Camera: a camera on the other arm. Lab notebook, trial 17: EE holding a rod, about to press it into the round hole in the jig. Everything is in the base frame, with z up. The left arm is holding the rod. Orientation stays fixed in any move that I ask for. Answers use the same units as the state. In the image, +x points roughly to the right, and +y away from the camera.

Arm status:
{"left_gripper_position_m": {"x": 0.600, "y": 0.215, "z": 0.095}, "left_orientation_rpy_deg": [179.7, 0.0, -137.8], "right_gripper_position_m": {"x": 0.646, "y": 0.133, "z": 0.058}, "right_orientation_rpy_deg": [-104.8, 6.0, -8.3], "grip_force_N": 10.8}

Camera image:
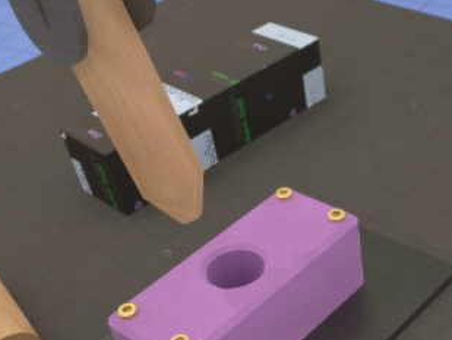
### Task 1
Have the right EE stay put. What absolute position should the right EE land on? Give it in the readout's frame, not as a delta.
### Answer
{"x": 0.646, "y": 0.133, "z": 0.058}

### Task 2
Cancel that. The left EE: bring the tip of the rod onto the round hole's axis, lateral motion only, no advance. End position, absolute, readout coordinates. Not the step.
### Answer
{"x": 0.607, "y": 0.220, "z": 0.095}
